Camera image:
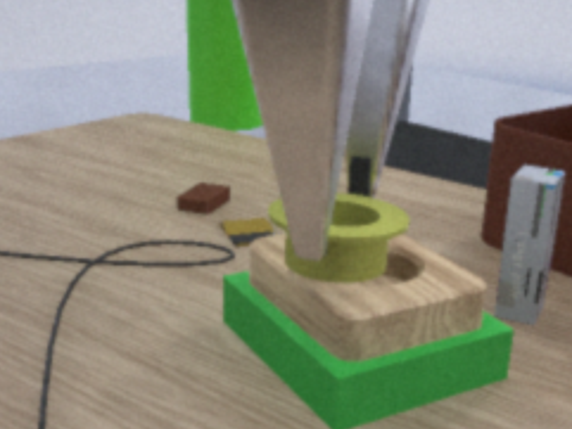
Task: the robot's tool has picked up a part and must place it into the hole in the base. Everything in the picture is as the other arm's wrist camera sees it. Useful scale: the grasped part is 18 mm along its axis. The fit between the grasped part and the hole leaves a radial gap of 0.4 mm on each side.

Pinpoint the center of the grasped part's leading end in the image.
[335, 263]

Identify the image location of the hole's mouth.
[369, 262]

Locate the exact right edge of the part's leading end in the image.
[385, 267]

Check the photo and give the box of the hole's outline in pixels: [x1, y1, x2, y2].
[319, 243, 419, 282]

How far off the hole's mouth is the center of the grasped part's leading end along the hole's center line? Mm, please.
2.9 mm

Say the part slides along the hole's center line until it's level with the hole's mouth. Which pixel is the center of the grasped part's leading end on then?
[335, 270]

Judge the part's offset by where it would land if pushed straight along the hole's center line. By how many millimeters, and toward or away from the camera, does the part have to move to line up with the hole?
9.2 mm away from the camera.

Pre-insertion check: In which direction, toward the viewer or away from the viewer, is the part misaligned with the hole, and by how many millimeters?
Toward the viewer, 9.2 mm

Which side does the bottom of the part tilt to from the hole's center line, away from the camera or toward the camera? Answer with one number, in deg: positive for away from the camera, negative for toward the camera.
-2
